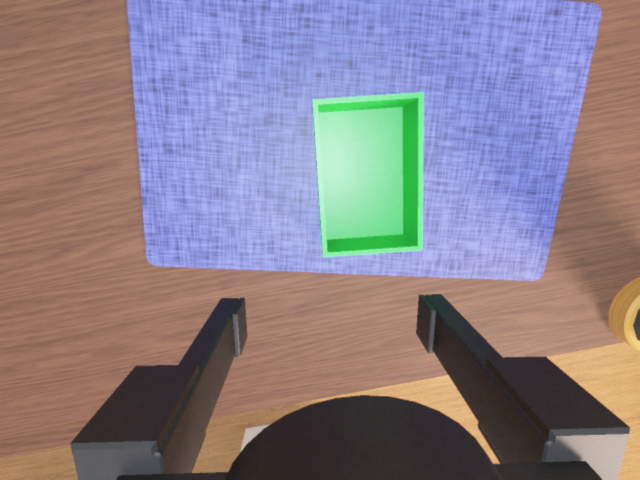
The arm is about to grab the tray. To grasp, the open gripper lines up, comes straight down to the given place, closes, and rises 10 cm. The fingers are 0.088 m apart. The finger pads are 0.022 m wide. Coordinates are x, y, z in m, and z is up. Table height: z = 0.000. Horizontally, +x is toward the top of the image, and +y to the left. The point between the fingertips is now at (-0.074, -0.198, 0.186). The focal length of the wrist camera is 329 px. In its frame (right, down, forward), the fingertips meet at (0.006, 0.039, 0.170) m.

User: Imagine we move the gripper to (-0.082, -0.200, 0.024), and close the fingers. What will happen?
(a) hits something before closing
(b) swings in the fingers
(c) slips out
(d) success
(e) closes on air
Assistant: a

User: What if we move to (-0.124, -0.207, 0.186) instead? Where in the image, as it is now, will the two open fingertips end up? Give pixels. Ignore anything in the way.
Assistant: (267, 399) and (426, 395)

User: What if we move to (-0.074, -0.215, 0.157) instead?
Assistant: (283, 293) and (428, 291)

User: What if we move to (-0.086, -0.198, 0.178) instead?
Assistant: (250, 329) and (410, 326)

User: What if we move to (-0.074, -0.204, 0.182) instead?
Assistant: (258, 313) and (424, 310)

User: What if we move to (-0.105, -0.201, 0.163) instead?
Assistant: (261, 345) and (406, 342)

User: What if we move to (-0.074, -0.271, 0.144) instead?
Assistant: (372, 285) and (507, 282)

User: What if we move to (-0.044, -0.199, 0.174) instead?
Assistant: (249, 252) and (414, 250)

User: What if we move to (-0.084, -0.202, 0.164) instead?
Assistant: (261, 314) and (410, 311)
